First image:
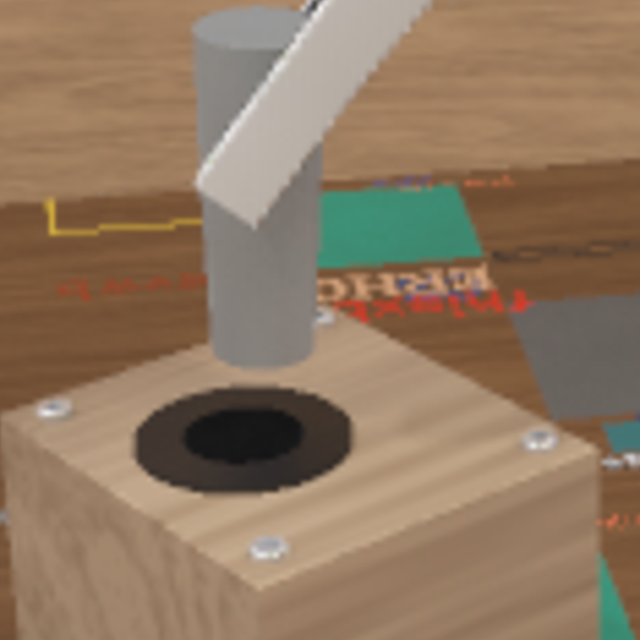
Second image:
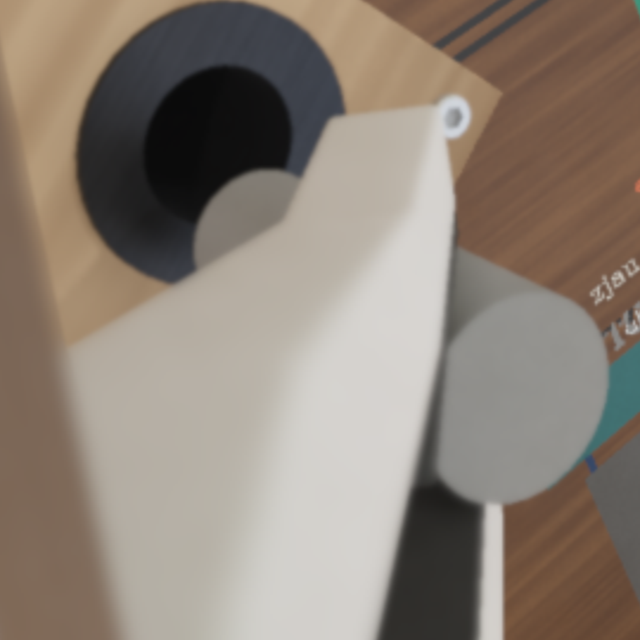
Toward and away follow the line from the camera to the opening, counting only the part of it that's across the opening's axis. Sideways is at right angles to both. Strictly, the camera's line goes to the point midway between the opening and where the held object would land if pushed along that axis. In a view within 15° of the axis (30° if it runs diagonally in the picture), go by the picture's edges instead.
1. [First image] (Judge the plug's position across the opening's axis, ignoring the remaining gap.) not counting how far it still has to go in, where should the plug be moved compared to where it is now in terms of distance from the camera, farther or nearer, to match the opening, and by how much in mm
nearer, 6 mm

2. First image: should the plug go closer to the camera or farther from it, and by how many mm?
closer to the camera, 6 mm

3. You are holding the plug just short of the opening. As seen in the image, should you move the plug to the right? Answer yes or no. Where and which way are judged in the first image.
No

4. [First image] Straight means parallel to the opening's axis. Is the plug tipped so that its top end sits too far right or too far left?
right

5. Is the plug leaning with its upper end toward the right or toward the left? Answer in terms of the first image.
Its upper end is leaning toward the right.
